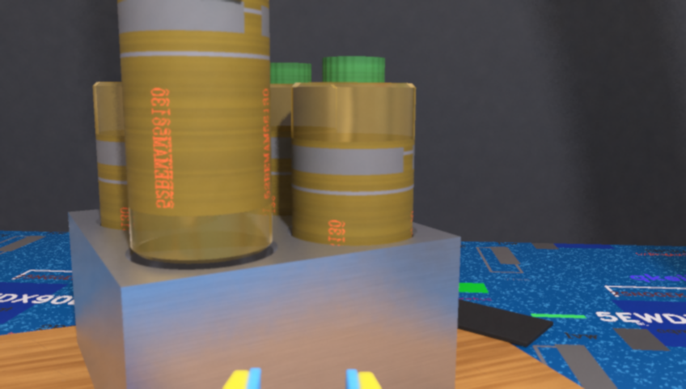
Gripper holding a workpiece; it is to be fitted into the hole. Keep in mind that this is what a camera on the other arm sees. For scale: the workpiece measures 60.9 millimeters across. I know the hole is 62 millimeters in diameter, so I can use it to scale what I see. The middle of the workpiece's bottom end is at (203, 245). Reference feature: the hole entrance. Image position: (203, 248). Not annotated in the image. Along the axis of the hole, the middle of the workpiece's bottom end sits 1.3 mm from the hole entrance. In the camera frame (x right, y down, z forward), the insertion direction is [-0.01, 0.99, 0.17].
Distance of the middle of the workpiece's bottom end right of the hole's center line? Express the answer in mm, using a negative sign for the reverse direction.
0.0
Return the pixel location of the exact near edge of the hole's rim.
(204, 267)
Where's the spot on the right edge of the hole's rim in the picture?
(273, 244)
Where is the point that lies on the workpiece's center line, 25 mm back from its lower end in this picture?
(201, 189)
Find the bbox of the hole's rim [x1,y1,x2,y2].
[130, 232, 273, 268]
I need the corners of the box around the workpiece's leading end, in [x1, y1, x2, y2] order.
[136, 231, 267, 263]
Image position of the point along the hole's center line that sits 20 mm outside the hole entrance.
(202, 204)
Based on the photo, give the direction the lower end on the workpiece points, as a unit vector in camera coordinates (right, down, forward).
[-0.01, 0.99, 0.17]
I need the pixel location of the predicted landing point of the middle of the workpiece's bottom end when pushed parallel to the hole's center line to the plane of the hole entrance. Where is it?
(203, 248)
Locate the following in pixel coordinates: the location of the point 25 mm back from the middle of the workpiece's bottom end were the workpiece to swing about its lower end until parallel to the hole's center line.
(201, 189)
